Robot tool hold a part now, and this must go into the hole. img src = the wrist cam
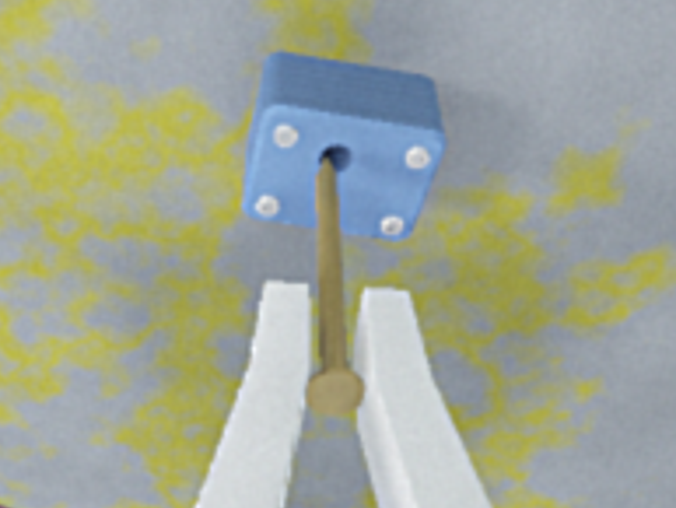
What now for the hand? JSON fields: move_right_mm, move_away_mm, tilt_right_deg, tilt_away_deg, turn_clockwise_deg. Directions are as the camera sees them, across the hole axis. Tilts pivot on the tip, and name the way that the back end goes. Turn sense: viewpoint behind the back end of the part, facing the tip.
{"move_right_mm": 2.1, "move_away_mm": 2.9, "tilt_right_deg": 0, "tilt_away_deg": 0, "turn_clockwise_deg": 0}
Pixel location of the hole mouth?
(336, 159)
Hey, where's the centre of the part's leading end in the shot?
(325, 158)
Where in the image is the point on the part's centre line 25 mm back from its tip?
(328, 235)
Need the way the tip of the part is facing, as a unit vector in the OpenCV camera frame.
[0.08, -0.74, 0.67]
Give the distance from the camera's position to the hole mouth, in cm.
20.2 cm
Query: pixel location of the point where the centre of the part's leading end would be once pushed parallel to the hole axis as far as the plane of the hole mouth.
(325, 147)
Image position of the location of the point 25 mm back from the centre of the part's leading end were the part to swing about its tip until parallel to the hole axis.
(328, 234)
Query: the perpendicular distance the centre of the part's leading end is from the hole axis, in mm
3.6
